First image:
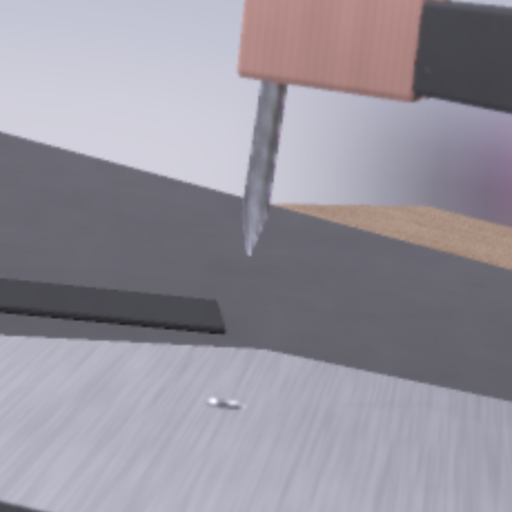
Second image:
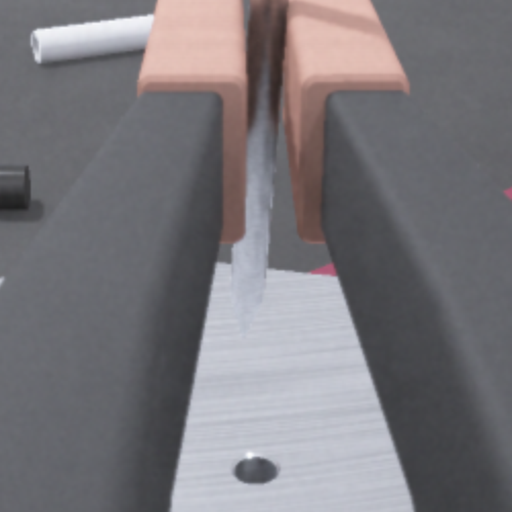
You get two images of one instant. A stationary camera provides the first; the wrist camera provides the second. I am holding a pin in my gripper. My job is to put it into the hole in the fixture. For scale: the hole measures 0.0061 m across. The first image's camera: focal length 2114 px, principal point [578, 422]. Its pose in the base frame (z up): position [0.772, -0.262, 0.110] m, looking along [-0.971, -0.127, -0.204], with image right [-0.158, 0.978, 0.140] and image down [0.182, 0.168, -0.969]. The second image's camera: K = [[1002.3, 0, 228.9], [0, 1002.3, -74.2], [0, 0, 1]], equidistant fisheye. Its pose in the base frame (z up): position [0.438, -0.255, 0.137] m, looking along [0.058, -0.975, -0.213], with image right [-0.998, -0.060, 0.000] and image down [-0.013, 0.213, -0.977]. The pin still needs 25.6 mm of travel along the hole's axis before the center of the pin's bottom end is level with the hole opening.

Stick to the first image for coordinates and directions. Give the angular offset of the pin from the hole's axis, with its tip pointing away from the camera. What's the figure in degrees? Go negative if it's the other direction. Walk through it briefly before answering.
If it were straight, the pin would be seen about 82° from end-on
It's seen about 84° from end-on
Its rear end leans 84 - 82 = 2° away from the camera, so its tip points towards the camera
Answer: -2
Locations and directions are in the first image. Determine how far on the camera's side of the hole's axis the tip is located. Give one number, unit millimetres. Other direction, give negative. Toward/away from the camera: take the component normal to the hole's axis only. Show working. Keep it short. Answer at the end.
The first image: tip at [248, 254], hole at [224, 404]
The second image: tip at [243, 336], hole at [255, 468]
Let g be the gap along the axis, d the offset away from the first image's camera, and s the offset to the right in the first image
s ≈ 1.2 mm
In the first image it looks 24.5 mm out along the axis: 0.98 g + 0.22 d = 24.5
In the second image it looks -1.8 mm across the axis (right is positive): 0.96 d + 0.27 s = -1.8
Solving: g = 25.5 mm, d = -2.2 mm
Answer: 2.2
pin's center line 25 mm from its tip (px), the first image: [271, 101]
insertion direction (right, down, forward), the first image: [-0.14, 0.97, 0.20]
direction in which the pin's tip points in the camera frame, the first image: [-0.17, 0.97, 0.15]
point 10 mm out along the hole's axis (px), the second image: [256, 417]
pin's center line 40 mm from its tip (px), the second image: [265, 50]
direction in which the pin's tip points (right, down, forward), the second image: [-0.06, 0.97, 0.24]
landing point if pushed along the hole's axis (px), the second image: [242, 476]
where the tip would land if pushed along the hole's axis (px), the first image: [231, 407]
